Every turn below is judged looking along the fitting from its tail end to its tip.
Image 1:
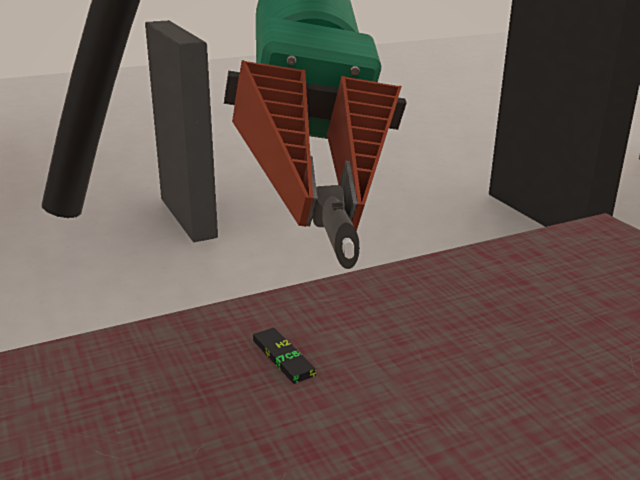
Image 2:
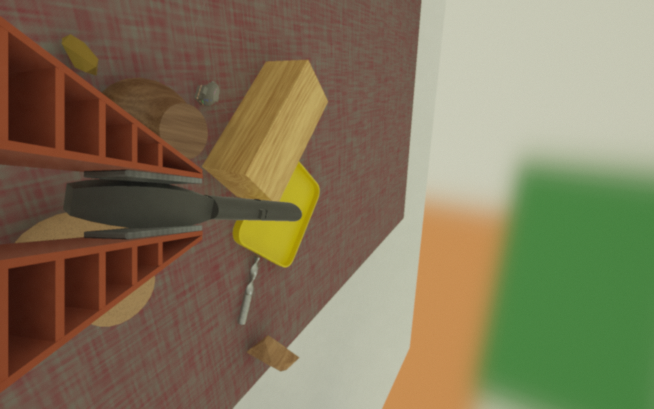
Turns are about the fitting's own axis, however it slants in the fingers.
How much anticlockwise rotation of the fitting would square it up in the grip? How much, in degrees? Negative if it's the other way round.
13
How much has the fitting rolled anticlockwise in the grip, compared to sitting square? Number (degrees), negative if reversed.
-13
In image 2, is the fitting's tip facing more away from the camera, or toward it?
away
